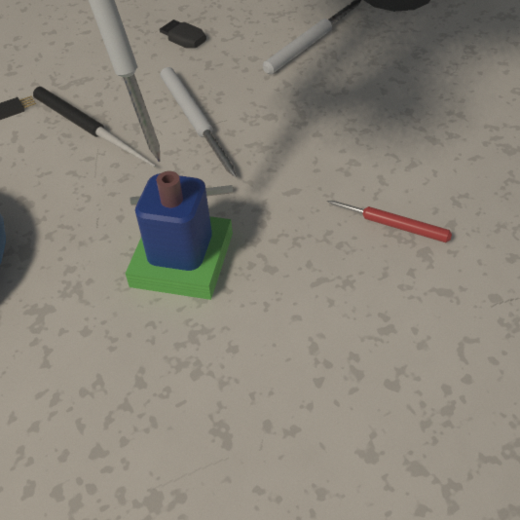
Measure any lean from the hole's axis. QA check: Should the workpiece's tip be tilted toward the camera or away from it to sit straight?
The tip should be tilted 16° away from the camera.
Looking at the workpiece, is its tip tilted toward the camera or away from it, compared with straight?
toward
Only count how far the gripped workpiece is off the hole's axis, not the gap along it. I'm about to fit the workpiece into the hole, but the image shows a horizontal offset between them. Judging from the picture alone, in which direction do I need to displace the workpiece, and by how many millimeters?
Right, 2.1 mm.
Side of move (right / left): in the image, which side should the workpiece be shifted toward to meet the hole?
Right
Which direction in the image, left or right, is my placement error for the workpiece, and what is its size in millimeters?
Left, 2.1 mm
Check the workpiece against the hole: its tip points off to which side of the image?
Right
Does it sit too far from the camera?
Yes.
